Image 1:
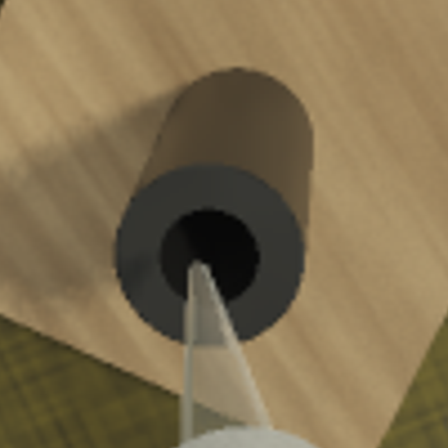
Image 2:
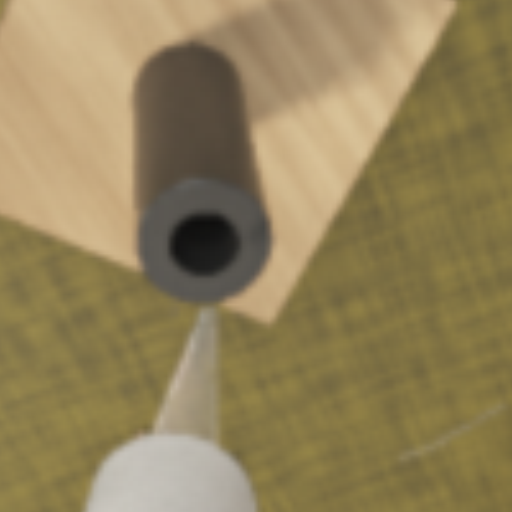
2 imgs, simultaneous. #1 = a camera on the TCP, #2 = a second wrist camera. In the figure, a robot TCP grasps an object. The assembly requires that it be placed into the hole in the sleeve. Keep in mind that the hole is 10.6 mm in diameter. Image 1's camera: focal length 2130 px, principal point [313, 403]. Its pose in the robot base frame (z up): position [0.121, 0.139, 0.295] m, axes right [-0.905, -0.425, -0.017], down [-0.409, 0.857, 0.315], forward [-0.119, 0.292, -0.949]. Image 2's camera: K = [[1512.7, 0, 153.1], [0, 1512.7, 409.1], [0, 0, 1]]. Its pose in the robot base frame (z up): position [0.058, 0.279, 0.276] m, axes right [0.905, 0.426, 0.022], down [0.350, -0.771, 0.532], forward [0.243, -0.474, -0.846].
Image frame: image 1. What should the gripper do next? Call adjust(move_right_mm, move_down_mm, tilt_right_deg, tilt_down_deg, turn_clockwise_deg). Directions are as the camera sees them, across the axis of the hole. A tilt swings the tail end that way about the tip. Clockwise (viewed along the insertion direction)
adjust(0.0, 2.7, -7, -6, 0)

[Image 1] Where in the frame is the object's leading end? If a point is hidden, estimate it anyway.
[198, 272]

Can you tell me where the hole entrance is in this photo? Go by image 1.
[209, 257]

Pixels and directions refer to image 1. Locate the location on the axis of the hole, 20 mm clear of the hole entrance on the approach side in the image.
[196, 309]

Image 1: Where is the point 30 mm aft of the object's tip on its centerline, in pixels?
[220, 397]

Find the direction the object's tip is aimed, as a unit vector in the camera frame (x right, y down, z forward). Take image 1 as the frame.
[-0.11, -0.41, 0.90]

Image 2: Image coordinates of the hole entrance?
[204, 244]

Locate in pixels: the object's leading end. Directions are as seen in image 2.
[209, 312]

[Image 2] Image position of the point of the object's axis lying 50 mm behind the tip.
[176, 486]

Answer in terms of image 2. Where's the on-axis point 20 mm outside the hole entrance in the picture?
[211, 309]

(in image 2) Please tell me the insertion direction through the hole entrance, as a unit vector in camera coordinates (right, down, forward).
[-0.02, -0.53, 0.85]

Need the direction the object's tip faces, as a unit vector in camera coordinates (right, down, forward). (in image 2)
[0.11, -0.44, 0.89]

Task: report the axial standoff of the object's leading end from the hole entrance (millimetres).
16.0 mm

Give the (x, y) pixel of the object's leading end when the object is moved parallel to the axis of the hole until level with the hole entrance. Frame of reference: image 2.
[203, 260]

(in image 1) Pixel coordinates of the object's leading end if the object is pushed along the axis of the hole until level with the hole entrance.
[209, 233]

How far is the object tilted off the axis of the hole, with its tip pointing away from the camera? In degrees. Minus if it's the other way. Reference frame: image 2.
7

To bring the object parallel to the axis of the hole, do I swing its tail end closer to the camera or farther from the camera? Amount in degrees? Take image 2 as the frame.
Farther, 7°

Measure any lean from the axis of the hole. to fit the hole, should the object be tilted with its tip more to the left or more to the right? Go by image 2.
left

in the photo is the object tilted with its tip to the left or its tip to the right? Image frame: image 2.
right

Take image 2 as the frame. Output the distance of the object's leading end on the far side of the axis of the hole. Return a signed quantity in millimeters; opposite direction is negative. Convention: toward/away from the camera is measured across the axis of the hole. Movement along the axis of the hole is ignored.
2.6

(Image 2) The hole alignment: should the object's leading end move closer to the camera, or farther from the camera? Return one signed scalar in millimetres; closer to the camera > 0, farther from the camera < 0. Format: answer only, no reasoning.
2.6
